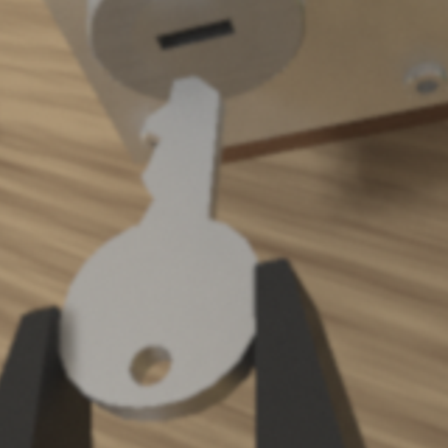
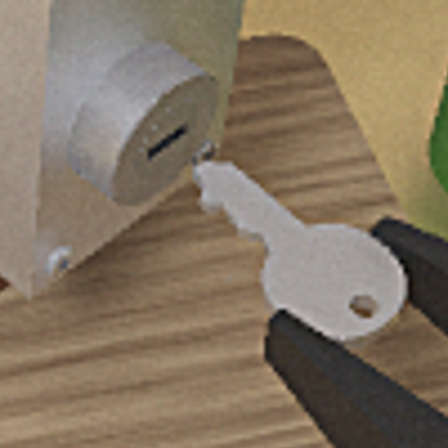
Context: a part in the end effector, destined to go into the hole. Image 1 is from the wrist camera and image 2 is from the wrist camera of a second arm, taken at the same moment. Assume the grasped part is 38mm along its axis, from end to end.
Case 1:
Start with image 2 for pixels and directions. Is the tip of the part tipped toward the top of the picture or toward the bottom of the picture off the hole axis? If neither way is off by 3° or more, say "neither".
up
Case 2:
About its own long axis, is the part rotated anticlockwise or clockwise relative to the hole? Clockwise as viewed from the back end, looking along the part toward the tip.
anticlockwise
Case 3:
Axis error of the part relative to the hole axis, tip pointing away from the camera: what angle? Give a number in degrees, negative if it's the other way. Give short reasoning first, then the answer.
If it were straight, the part would be seen about 67° from end-on
It's seen about 63° from end-on
Its back end leans 67 - 63 = 4° nearer to the camera, so its tip points further from the camera
Answer: 4
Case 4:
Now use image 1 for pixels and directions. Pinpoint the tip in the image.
(188, 84)
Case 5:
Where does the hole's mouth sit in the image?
(195, 34)
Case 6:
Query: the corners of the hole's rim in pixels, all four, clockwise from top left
(154, 35), (230, 17), (236, 33), (161, 50)
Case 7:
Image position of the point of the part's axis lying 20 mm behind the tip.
(171, 243)
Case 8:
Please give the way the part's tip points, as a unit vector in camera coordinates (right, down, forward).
[0.15, -0.81, 0.57]
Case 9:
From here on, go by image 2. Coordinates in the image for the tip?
(198, 170)
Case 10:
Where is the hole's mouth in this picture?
(166, 141)
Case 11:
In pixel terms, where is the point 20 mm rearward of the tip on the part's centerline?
(294, 252)
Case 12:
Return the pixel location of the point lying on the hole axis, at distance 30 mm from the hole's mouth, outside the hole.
(322, 257)
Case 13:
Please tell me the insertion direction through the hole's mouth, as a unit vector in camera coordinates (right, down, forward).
[-0.69, -0.58, 0.43]
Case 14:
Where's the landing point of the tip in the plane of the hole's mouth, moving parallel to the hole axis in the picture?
(163, 143)
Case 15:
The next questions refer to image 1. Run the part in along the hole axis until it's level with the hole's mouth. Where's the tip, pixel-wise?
(187, 35)
